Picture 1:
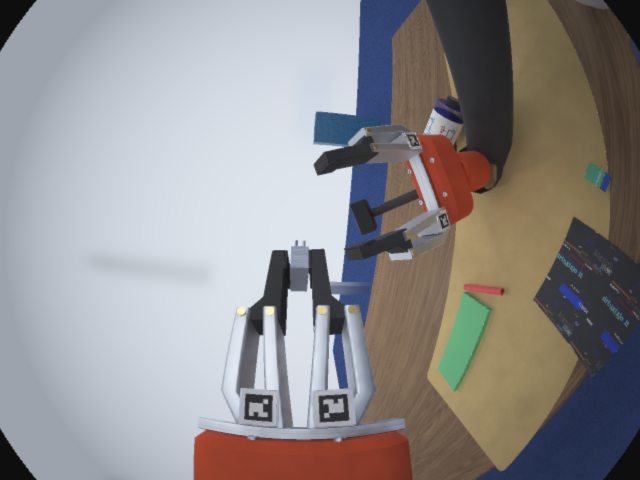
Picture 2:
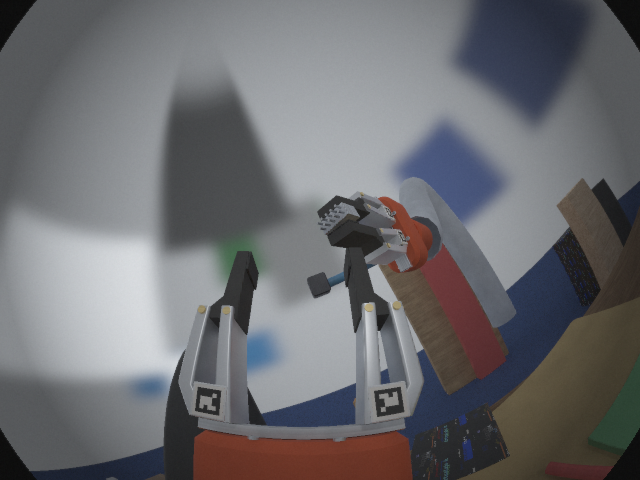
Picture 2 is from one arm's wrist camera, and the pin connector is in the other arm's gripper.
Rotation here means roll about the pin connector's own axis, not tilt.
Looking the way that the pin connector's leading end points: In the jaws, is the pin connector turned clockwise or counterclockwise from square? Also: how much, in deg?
5.7° clockwise

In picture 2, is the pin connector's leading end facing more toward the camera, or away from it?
Toward

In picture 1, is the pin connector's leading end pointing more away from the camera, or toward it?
Away

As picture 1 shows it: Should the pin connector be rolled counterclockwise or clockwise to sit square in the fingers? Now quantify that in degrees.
5.7° counterclockwise

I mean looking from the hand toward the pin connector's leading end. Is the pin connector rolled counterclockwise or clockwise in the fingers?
Clockwise
